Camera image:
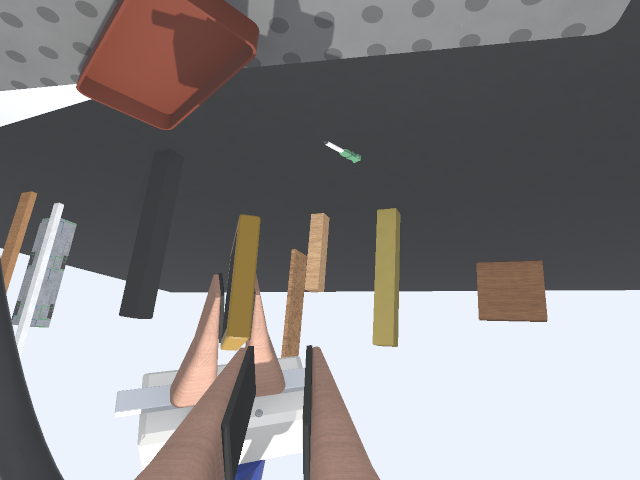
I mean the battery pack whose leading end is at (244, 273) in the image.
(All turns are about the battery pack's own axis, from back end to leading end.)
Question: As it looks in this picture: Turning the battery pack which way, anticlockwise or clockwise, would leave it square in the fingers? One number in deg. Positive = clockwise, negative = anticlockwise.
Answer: -9.1
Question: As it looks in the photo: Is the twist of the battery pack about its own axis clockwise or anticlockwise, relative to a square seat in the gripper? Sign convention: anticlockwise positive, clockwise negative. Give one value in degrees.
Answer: -9.1
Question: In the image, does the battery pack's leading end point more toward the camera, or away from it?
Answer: toward
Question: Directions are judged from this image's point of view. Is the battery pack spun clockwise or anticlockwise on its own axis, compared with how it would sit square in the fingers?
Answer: clockwise
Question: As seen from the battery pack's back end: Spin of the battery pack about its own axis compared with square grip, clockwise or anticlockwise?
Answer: anticlockwise
